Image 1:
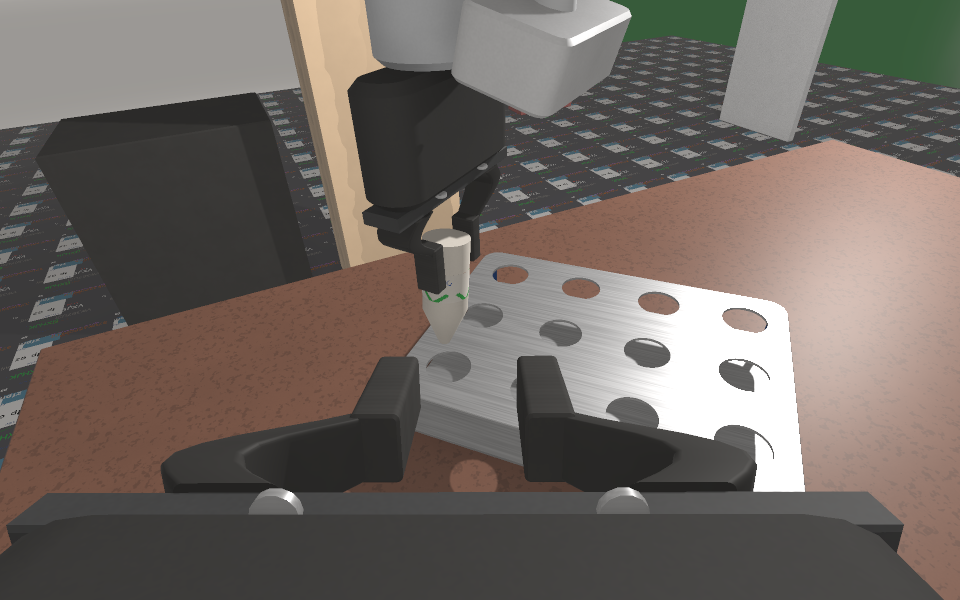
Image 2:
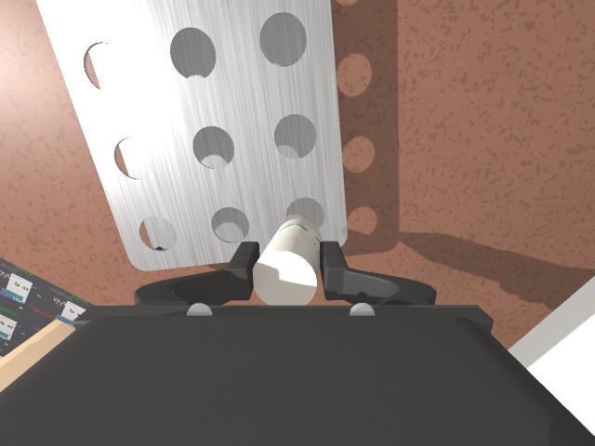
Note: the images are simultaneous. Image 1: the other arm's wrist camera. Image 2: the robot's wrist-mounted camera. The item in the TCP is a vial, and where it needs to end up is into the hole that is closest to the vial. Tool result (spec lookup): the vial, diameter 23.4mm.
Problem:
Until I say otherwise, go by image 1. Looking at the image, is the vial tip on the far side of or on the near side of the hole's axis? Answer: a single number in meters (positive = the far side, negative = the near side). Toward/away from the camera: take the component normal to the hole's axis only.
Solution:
0.0019

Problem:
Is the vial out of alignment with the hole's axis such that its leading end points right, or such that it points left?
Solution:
left

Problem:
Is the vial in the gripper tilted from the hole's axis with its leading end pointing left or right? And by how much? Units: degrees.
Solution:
left, 6°

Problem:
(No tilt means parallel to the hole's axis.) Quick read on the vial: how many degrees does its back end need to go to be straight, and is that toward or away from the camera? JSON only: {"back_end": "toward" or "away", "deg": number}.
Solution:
{"back_end": "toward", "deg": 6}

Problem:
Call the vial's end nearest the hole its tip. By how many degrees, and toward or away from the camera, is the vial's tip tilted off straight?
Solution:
6 degrees, toward the camera.
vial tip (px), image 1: (444, 341)
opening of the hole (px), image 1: (448, 366)
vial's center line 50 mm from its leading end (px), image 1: (446, 255)
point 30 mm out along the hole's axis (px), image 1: (444, 323)
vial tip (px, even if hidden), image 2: (304, 227)
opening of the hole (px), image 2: (305, 216)
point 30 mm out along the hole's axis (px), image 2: (306, 232)
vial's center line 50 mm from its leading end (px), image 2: (288, 268)
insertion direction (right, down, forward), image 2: [0.01, -0.28, 0.96]
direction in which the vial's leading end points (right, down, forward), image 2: [0.16, -0.27, 0.95]
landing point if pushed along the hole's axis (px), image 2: (303, 219)
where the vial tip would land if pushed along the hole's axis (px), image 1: (446, 364)

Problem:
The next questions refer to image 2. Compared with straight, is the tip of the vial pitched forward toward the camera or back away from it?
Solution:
The tip is pitched back away from the camera.

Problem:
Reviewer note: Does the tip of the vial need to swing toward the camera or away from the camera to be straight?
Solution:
The tip needs to swing 2° toward the camera.
